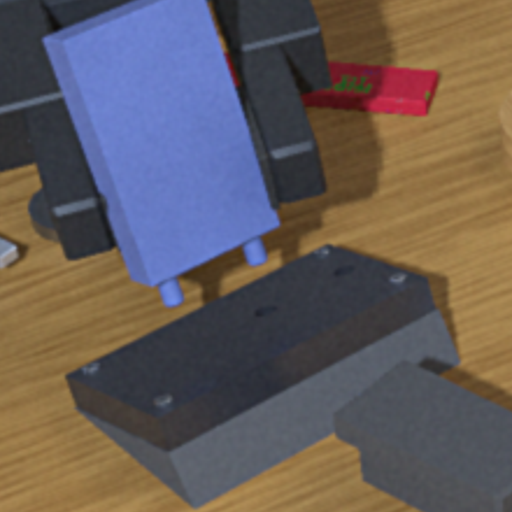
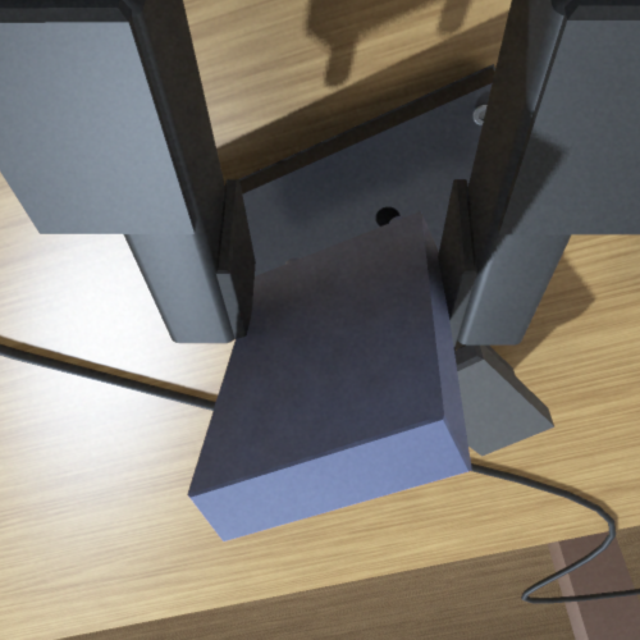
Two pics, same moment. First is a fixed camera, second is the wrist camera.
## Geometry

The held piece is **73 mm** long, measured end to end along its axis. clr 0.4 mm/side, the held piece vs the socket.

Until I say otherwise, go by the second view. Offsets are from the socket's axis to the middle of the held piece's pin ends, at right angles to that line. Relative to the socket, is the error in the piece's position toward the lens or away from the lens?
Away from the lens

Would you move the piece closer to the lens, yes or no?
Yes

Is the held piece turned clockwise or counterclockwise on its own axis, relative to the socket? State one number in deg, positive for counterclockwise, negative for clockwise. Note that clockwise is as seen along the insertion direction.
-1

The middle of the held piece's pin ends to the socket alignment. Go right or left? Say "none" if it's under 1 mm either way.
right

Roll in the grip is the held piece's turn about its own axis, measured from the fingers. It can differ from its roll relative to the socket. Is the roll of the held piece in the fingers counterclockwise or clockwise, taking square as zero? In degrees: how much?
counterclockwise, 25 deg

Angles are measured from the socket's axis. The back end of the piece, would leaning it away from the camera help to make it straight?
Yes

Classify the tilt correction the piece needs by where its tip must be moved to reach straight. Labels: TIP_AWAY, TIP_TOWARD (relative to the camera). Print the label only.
TIP_TOWARD

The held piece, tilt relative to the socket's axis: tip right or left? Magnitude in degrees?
right, 1 deg
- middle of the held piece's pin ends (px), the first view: (217, 282)
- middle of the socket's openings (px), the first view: (305, 290)
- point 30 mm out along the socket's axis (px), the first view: (273, 187)
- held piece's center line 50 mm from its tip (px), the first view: (153, 101)
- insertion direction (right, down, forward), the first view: [0.17, 0.84, 0.52]
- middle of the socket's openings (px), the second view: (438, 197)
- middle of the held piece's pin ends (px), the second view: (347, 246)
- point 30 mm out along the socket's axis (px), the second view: (451, 263)
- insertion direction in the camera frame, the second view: [0.03, -0.56, 0.83]
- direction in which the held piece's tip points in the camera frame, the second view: [0.06, -0.51, 0.86]
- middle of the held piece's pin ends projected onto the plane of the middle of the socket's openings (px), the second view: (348, 222)
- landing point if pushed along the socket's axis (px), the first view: (230, 323)

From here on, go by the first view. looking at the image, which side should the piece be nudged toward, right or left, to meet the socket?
right
